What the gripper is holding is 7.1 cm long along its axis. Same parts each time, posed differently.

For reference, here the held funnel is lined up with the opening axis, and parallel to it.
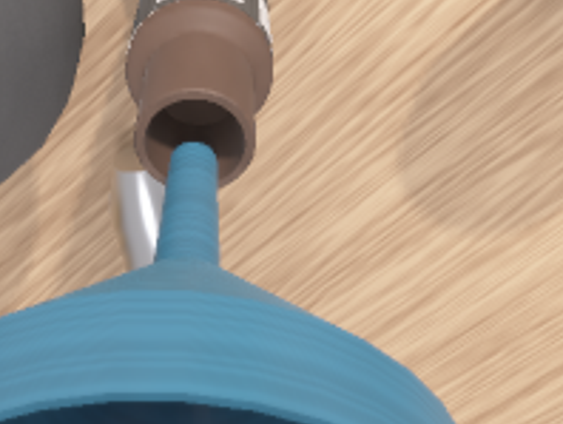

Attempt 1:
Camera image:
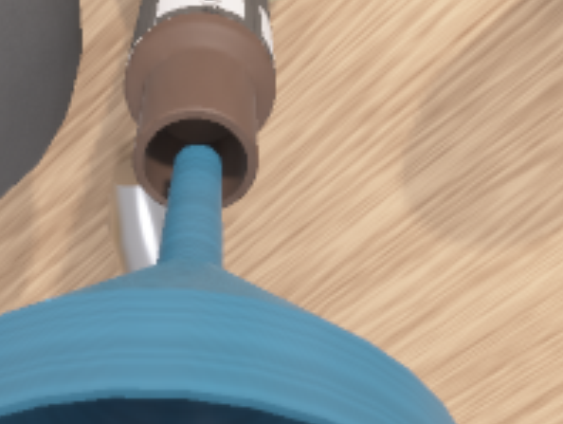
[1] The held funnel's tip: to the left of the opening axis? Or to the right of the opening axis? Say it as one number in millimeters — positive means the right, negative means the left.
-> 0
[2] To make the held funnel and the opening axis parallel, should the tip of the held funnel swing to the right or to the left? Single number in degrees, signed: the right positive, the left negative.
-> -0.6
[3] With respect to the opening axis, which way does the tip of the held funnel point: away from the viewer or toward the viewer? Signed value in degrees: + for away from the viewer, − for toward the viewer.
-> 0.0
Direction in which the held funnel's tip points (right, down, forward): [0.01, -0.50, 0.86]

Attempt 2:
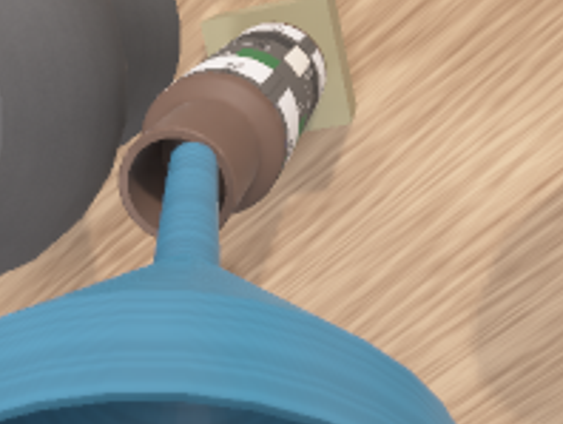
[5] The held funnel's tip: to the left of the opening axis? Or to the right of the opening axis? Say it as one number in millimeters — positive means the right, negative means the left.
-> 3
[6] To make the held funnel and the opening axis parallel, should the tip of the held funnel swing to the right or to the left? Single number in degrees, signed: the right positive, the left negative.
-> 11.5
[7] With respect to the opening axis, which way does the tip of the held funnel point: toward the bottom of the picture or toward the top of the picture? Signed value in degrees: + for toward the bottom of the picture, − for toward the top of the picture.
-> -16.2
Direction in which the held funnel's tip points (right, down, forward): [0.00, -0.51, 0.86]

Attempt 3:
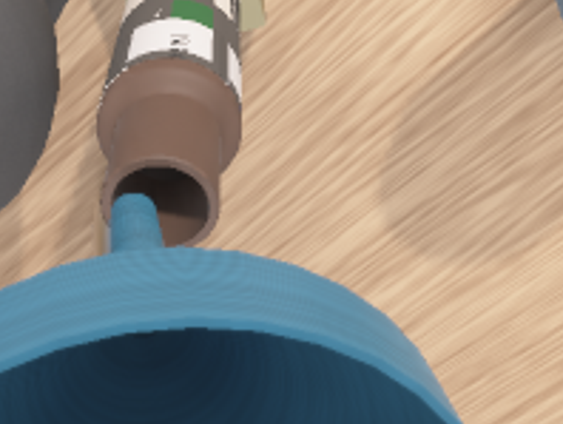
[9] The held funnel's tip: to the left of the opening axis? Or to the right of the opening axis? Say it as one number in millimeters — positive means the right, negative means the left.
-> -4
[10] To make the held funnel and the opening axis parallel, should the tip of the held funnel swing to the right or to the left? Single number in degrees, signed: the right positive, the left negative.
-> 6.8
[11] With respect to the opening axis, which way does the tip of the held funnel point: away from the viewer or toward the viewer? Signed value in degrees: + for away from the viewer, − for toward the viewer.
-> 10.1
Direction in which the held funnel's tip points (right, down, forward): [-0.14, -0.37, 0.92]

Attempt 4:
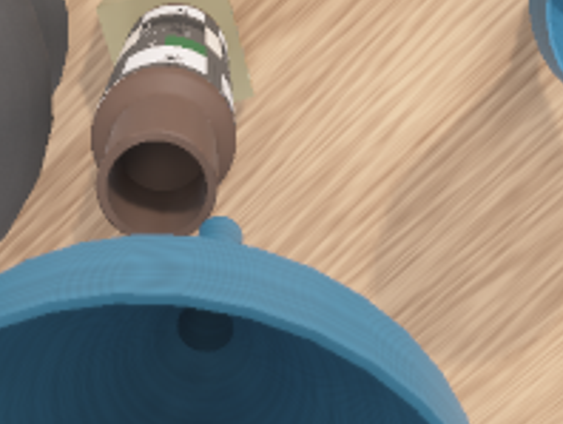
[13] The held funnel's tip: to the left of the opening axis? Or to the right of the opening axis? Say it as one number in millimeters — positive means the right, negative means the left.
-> 10
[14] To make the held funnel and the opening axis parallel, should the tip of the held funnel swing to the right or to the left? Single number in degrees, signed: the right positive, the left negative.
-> -4.9
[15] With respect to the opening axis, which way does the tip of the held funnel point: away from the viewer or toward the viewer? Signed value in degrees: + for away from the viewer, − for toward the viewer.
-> -0.4
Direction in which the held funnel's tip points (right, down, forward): [0.06, -0.30, 0.95]

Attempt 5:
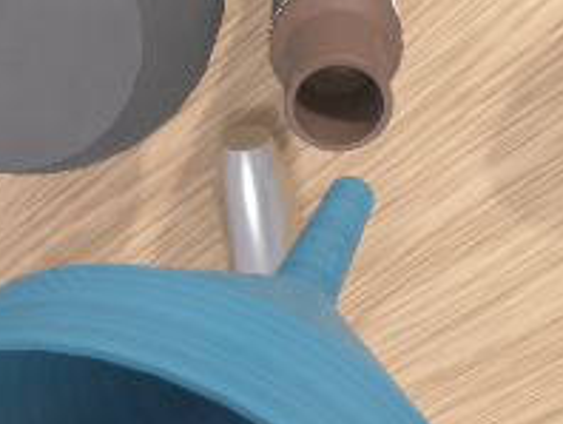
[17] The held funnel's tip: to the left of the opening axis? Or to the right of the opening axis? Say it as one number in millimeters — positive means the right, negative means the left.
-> 1
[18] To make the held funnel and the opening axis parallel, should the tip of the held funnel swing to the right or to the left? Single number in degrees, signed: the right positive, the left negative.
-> -15.9
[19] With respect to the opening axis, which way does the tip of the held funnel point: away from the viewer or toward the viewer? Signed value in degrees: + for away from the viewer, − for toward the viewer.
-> 4.7
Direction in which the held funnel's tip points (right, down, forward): [0.36, -0.43, 0.83]
